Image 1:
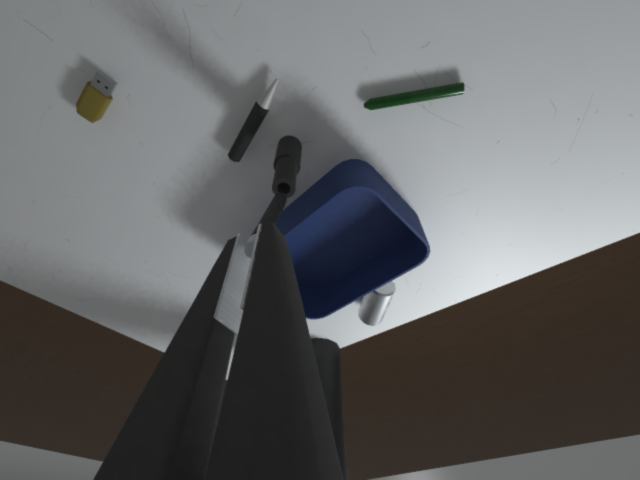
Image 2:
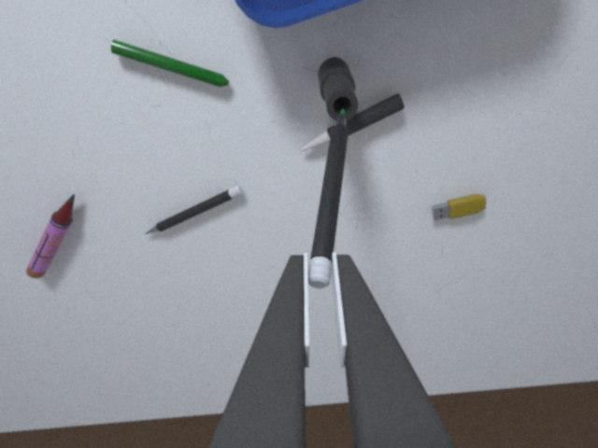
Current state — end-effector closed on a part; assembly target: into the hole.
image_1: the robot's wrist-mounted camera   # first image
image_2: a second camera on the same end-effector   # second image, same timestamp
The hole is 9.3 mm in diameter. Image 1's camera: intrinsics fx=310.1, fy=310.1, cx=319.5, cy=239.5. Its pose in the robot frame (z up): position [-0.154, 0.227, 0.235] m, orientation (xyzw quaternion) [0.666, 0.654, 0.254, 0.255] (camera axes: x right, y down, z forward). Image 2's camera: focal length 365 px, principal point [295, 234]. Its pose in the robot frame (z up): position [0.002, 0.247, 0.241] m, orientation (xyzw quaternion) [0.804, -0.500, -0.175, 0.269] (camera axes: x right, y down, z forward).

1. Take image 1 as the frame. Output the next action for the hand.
Swing the part's tail end 4.5 degrees right and 20.1 degrees farther from the camera, pivoting on its leading end. Then guide it straight in.

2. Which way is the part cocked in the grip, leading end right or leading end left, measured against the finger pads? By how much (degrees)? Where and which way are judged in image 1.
9.1 degrees left
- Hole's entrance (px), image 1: [283, 188]
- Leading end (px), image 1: [283, 193]
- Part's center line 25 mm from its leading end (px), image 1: [278, 203]
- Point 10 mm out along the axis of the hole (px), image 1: [282, 197]
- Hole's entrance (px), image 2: [342, 106]
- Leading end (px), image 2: [343, 109]
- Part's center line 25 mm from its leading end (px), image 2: [337, 145]
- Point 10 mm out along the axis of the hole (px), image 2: [344, 113]
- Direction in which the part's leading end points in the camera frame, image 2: [0.16, -0.82, 0.55]
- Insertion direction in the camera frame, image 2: [0.01, -0.61, 0.79]
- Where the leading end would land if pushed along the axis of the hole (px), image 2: [342, 106]
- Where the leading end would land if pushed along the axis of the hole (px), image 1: [283, 188]

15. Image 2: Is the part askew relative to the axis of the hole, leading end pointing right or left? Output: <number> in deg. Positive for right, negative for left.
14.3

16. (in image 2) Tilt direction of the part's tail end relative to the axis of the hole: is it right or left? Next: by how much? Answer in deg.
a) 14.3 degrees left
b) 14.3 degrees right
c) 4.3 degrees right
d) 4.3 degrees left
a

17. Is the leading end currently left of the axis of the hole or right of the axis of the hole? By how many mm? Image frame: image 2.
0.1 mm left
